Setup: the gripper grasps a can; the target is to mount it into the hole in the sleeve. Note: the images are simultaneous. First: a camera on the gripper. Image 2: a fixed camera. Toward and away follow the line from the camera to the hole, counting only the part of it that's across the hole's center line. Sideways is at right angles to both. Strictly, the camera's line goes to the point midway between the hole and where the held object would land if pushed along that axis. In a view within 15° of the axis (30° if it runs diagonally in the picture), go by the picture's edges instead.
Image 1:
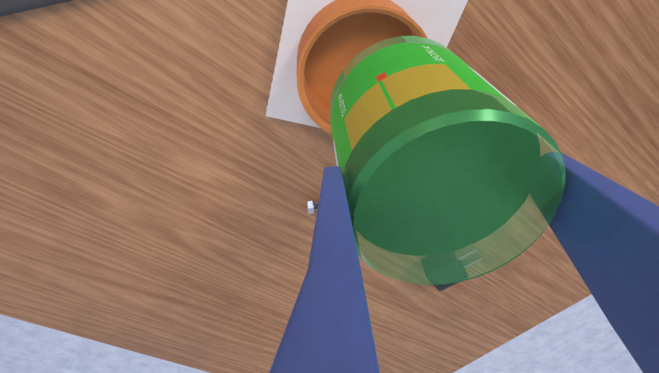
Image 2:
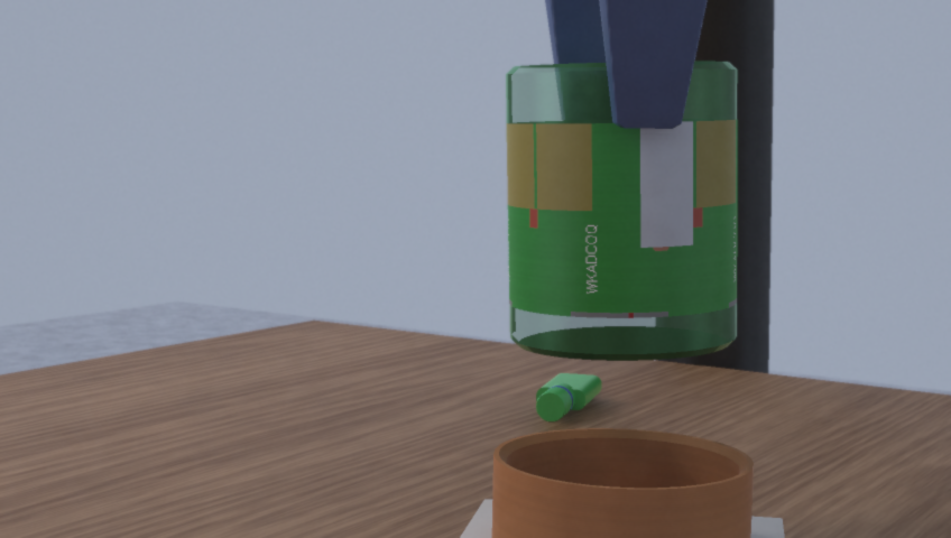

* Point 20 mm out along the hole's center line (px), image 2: (624, 382)
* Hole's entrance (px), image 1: (366, 80)
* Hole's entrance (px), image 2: (622, 456)
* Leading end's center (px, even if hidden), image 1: (398, 107)
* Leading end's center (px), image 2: (622, 342)
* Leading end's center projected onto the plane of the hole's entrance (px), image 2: (619, 447)
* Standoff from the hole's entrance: 29 mm
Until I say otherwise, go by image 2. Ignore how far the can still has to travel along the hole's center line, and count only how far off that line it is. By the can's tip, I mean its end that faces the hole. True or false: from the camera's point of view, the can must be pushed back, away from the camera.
False
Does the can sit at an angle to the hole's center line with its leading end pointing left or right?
Right
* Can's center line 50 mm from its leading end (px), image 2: (621, 158)
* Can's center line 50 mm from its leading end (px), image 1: (430, 167)
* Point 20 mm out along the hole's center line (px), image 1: (372, 97)
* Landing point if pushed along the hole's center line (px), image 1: (385, 82)
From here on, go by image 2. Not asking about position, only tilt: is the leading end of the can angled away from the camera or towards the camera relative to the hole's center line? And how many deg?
Away, 0.6°
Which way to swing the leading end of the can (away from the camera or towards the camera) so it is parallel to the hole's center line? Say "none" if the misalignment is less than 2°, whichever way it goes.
none
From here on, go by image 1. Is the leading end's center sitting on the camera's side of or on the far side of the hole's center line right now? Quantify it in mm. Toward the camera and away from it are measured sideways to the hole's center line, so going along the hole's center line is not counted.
Far side, 5 mm
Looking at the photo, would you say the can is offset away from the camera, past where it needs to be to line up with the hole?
Yes
